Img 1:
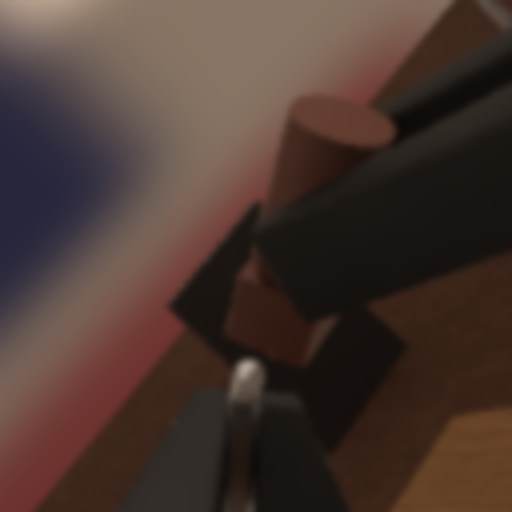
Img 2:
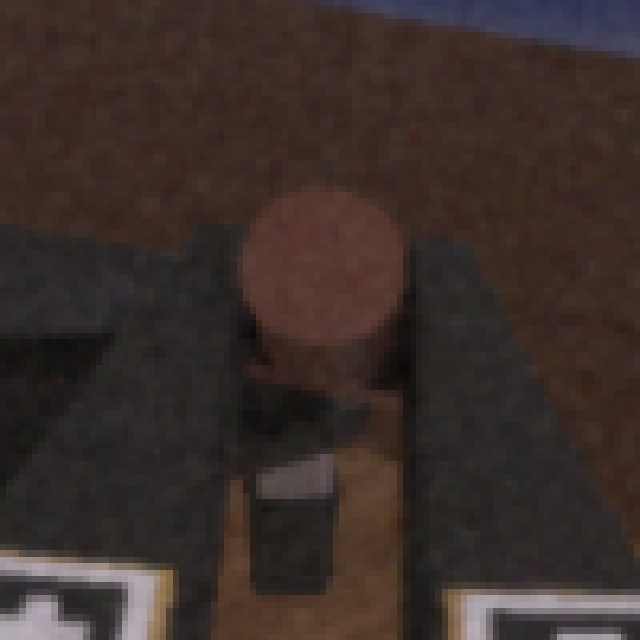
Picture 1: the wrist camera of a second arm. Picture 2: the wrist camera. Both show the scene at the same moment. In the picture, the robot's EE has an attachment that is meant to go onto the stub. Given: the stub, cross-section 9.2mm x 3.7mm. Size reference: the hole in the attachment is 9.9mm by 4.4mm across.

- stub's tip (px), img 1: (247, 376)
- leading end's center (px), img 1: (284, 323)
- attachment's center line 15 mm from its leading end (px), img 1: (312, 225)
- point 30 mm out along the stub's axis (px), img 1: (263, 161)
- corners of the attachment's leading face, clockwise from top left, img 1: (268, 280), (342, 310), (302, 370), (222, 337)
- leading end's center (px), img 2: (335, 339)
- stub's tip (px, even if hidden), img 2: (296, 325)
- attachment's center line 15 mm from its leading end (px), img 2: (329, 305)
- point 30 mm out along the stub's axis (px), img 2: (299, 195)
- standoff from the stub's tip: 0.0065 m
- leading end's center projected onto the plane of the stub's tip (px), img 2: (333, 362)
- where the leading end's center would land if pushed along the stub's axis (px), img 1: (280, 366)
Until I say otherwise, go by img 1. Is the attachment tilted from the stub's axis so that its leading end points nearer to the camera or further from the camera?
further
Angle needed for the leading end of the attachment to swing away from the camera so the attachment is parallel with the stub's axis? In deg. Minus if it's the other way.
-4
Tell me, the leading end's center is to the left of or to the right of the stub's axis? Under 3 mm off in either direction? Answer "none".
right
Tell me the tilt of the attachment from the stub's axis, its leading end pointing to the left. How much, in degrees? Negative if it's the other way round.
+9
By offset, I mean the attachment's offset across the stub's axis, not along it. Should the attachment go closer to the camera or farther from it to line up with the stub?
Closer
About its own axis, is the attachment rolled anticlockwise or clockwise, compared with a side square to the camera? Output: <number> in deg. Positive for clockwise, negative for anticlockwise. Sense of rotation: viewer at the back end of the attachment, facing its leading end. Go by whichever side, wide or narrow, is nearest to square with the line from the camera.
+12
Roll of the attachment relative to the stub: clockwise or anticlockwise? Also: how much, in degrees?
15 degrees clockwise
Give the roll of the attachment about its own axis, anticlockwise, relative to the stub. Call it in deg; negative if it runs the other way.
-15
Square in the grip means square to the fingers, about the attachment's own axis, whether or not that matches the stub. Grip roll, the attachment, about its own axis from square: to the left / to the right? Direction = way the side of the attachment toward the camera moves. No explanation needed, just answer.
left
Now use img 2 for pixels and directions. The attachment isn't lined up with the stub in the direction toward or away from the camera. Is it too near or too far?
Too near
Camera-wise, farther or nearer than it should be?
Nearer
